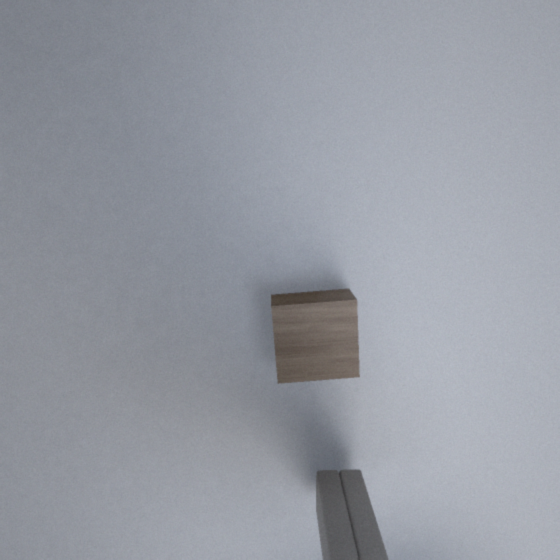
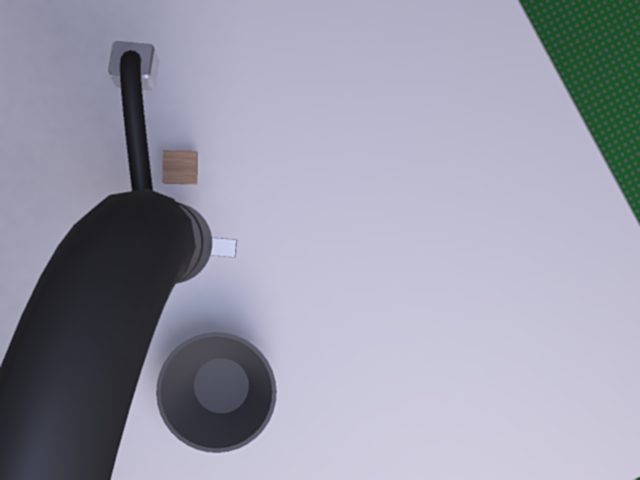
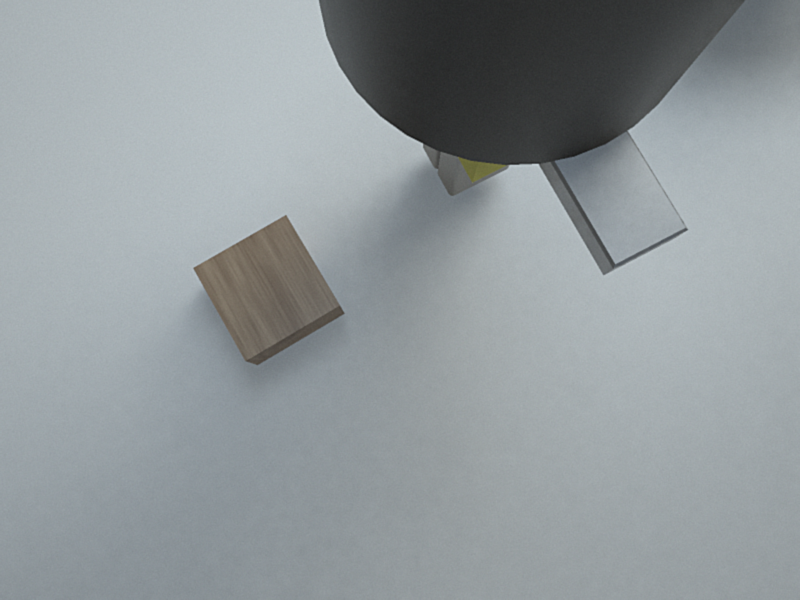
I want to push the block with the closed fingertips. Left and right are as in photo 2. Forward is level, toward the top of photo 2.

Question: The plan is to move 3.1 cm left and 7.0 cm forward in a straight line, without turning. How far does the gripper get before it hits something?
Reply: About 4.6 cm
